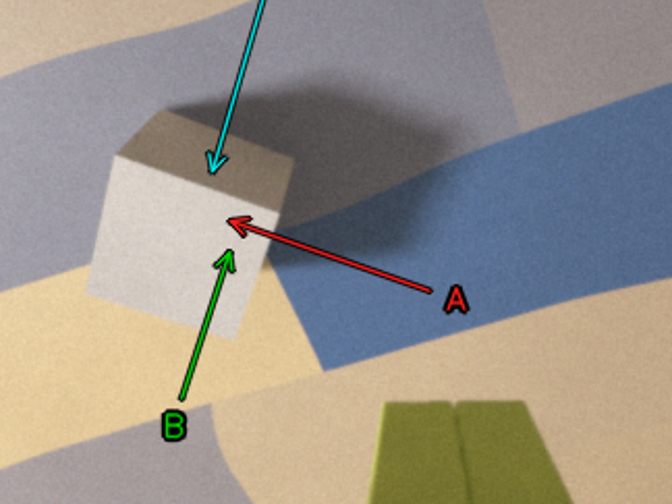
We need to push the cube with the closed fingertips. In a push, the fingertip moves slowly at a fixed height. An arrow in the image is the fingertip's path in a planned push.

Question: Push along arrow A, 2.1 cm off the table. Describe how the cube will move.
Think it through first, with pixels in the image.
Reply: The push goes from (429, 290) to (230, 221).
In the image, it goes mostly left.
The center of mass is at (196, 222). Projected to the push's height, it's at (192, 229).
The push's line passes above the center of mass.
Pushing left, above the center of mass, turns it counterclockwise.
Answer: It slides, and turns counterclockwise by about 25° (seen from above).
